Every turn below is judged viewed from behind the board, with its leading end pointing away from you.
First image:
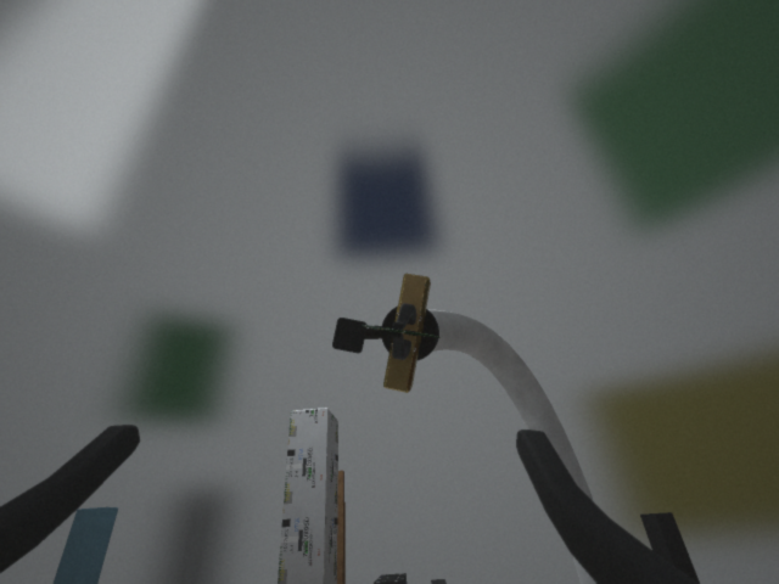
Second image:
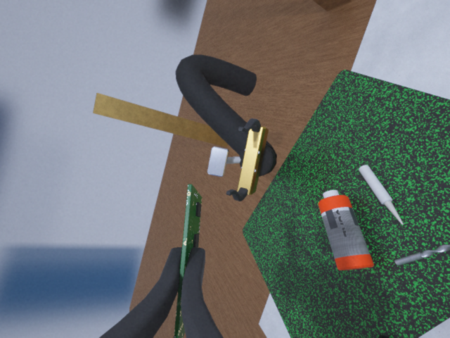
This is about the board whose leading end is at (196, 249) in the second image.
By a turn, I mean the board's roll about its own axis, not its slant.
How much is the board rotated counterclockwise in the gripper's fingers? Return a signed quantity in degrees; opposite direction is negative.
-2
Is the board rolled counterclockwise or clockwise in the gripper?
clockwise
